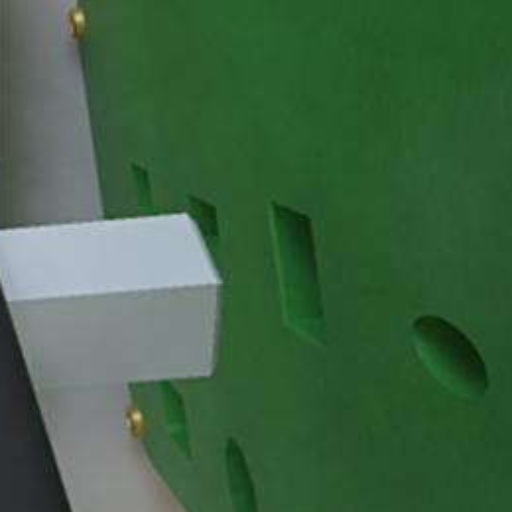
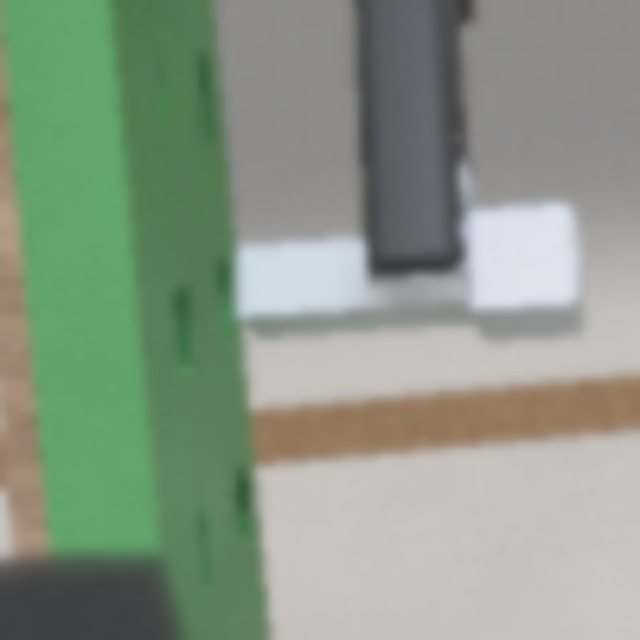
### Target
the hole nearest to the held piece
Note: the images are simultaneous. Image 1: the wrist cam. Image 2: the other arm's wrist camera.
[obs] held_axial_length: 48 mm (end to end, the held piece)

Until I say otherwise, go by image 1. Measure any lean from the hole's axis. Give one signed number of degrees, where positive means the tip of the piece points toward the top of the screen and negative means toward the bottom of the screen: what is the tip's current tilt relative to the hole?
-4
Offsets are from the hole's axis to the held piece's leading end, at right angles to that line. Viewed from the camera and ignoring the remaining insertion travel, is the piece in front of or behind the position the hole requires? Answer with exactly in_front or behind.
in_front
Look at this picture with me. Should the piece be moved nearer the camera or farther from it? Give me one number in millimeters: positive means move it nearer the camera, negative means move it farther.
-4.4 mm
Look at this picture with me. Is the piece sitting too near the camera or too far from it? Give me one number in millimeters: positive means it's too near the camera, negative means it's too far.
+4.4 mm
